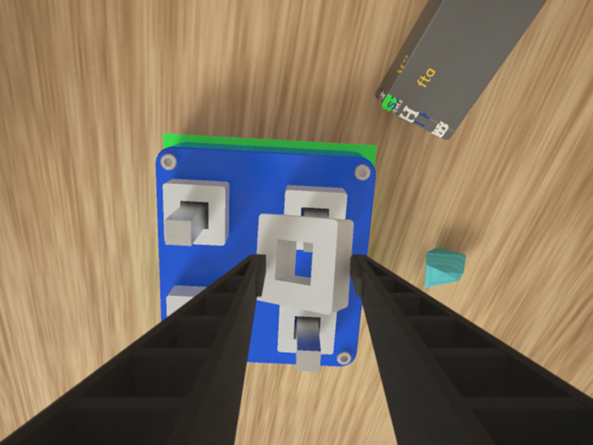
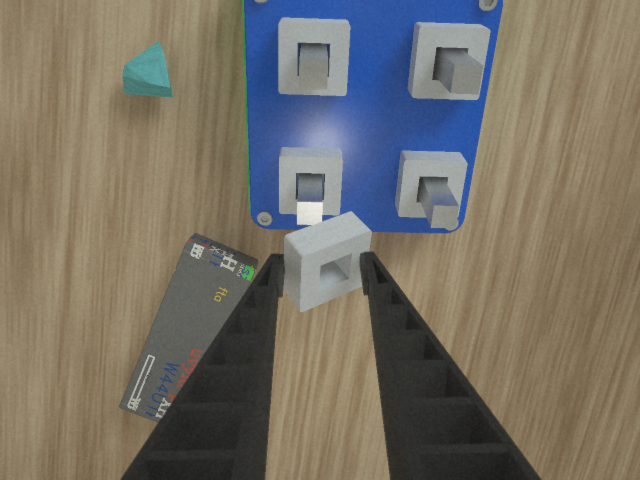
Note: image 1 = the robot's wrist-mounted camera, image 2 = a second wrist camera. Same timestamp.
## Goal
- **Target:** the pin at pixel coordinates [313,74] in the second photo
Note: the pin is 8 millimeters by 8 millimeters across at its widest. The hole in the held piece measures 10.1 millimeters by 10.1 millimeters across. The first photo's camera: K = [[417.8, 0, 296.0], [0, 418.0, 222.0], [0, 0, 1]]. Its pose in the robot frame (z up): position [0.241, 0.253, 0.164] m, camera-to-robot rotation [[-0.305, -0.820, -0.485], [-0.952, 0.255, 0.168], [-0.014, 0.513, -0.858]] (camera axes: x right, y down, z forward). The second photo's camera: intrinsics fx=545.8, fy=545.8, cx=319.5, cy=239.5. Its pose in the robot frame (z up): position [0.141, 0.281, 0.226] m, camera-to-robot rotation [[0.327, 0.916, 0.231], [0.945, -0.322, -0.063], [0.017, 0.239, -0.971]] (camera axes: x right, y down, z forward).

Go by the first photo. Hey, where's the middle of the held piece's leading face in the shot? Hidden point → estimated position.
(312, 258)
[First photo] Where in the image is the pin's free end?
(308, 361)
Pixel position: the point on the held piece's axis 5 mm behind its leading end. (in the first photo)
(302, 260)
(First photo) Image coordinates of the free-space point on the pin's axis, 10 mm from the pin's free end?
(309, 380)
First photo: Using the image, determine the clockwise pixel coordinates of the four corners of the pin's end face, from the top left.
(297, 350), (321, 351), (319, 372), (296, 370)
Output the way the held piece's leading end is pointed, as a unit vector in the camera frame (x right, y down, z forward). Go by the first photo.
[0.51, 0.00, 0.86]
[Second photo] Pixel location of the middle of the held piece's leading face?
(317, 251)
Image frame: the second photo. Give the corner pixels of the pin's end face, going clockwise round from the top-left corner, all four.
(299, 59), (328, 60), (327, 89), (298, 88)
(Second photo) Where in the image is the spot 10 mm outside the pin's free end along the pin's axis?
(313, 83)
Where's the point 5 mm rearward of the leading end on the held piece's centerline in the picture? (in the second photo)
(326, 262)
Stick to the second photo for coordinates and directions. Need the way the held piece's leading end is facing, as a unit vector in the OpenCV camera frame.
[-0.52, -0.59, 0.62]
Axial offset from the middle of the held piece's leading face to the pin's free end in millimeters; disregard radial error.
20.8 mm
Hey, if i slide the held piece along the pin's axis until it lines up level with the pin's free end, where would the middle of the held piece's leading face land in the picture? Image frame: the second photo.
(317, 218)
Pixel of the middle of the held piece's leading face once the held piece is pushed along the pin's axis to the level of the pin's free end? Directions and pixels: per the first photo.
(309, 234)
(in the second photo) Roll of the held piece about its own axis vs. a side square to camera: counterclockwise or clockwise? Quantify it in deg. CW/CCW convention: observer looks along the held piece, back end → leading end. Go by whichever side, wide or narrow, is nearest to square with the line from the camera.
clockwise, 30°
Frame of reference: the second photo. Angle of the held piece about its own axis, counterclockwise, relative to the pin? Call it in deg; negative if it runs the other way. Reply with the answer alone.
+3
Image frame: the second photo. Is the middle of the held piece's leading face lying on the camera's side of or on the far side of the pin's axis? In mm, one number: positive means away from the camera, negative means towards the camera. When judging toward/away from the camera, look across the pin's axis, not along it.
+44.7
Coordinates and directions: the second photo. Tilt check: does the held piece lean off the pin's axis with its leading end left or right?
left
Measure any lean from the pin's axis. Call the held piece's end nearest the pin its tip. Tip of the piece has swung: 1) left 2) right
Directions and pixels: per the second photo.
1
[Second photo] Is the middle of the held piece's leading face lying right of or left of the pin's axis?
right
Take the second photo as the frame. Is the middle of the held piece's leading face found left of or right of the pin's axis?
right
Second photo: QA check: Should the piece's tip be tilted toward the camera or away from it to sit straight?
The tip should be tilted 15° away from the camera.
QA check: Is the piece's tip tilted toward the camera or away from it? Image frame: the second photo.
The tip is tilted 15° toward the camera.
